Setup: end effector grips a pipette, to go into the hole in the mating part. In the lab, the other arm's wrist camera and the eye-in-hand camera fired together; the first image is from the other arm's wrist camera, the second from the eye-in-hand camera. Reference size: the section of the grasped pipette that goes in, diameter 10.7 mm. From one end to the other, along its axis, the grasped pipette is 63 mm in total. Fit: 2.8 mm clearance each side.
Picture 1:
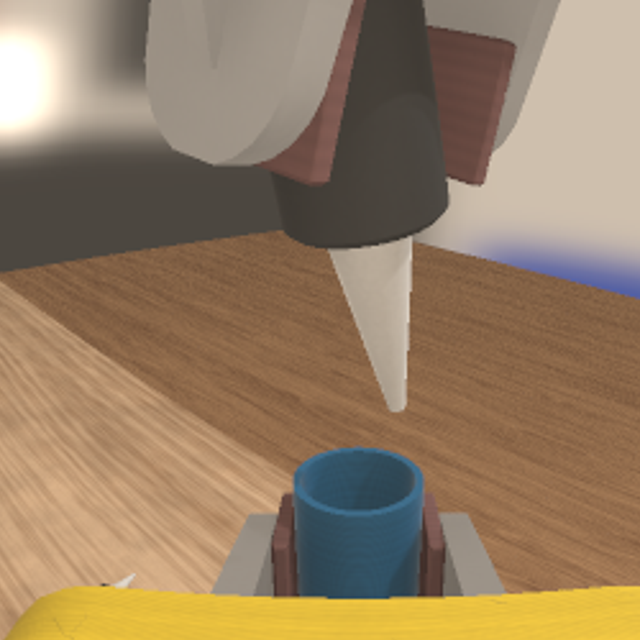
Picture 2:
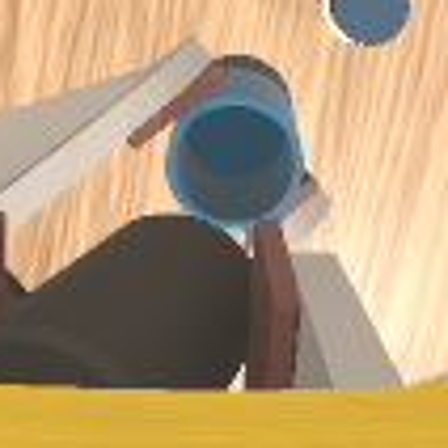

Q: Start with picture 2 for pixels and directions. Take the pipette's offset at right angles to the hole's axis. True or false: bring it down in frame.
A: False
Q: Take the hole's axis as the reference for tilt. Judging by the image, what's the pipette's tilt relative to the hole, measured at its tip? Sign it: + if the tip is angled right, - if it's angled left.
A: 13°
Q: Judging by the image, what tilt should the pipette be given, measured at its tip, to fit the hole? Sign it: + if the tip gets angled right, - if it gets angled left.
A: -13°
